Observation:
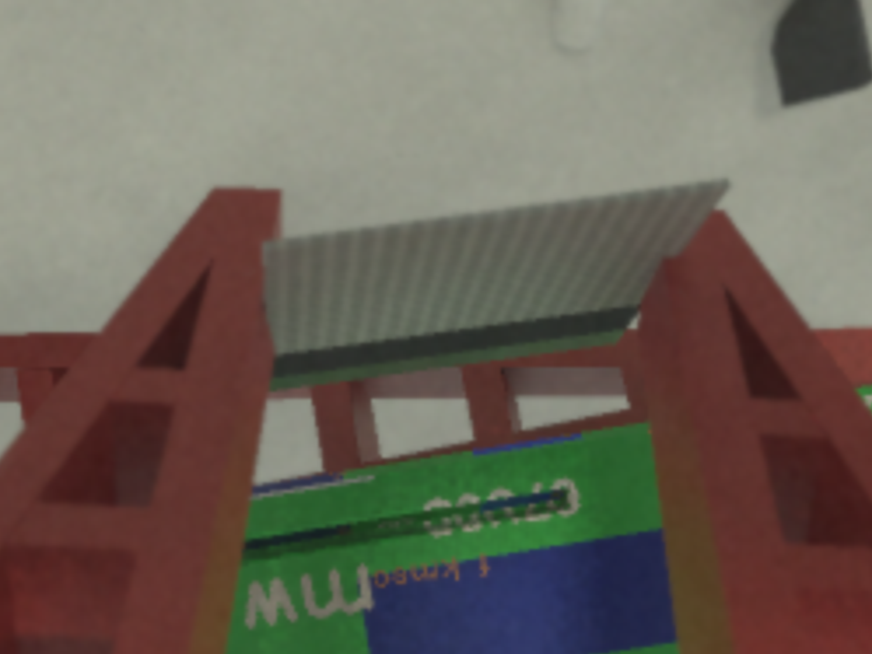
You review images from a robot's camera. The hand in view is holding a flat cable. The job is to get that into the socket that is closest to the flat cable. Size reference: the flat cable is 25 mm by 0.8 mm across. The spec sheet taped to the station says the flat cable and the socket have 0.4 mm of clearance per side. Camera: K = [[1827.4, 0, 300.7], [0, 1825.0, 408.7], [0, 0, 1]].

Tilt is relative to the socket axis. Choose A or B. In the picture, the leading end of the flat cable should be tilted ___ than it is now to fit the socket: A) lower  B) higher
A
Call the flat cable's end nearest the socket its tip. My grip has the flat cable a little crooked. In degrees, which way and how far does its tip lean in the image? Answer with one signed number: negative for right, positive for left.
3°
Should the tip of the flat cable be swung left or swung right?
It should be swung right.
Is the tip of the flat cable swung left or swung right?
It's swung left.
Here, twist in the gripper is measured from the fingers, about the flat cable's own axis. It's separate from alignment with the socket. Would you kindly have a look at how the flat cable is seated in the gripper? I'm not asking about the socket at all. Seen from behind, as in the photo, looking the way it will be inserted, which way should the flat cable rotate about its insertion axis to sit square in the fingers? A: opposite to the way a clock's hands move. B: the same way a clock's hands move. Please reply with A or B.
B
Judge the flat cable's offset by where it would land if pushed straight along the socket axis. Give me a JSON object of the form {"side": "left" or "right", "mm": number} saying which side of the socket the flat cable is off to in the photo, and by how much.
{"side": "right", "mm": 3}
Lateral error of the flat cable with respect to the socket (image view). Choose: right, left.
Right
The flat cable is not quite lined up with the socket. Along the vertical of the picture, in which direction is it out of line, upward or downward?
Upward
